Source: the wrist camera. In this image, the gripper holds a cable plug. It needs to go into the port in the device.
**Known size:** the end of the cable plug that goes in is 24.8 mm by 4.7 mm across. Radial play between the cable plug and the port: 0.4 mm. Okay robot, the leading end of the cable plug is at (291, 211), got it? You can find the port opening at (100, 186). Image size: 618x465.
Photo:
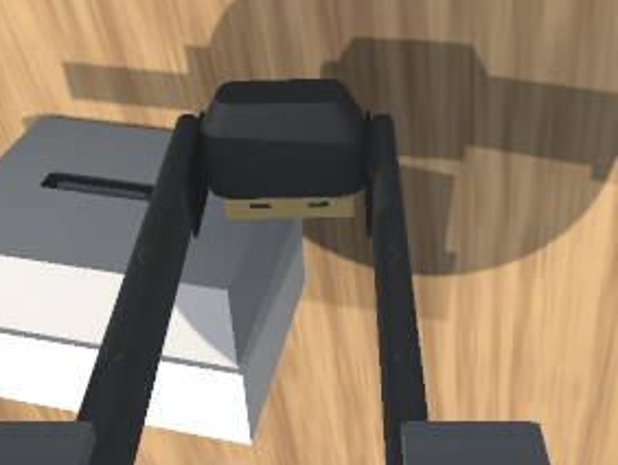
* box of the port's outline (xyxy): [38, 171, 163, 202]
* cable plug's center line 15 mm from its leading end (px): (285, 148)
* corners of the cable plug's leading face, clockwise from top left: (229, 204), (354, 201), (354, 217), (226, 220)
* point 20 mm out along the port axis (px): (80, 104)
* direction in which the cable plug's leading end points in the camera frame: [0.03, 0.81, 0.58]
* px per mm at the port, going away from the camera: 2.9
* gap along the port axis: 1.9 mm
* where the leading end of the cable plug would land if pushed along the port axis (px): (291, 218)
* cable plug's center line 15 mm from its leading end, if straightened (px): (287, 148)

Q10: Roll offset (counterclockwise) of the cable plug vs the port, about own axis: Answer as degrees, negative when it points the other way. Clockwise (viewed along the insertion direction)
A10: 12

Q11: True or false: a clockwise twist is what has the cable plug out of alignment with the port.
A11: False

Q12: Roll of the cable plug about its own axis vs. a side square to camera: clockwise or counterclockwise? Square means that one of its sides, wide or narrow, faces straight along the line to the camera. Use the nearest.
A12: clockwise

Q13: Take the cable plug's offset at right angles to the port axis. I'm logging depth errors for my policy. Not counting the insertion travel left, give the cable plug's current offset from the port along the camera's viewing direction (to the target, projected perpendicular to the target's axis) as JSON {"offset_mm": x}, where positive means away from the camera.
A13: {"offset_mm": -20.2}

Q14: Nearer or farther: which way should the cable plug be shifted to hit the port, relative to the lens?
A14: Farther

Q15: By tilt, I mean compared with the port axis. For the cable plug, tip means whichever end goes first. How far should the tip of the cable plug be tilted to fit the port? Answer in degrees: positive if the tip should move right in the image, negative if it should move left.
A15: -2°

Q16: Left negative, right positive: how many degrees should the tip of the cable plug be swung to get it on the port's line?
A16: -2°

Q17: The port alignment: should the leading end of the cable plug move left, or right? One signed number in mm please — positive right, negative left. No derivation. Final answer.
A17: -36.4

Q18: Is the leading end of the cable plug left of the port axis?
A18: no
